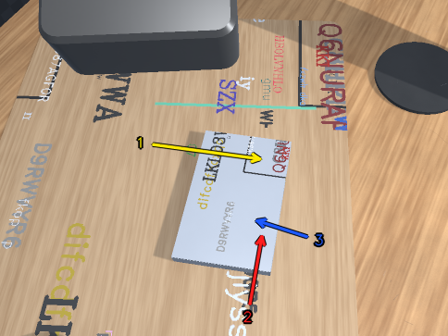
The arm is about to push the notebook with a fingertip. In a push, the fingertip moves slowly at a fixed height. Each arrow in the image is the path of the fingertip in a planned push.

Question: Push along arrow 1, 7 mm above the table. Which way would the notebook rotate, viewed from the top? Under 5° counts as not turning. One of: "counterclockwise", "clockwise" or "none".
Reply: clockwise
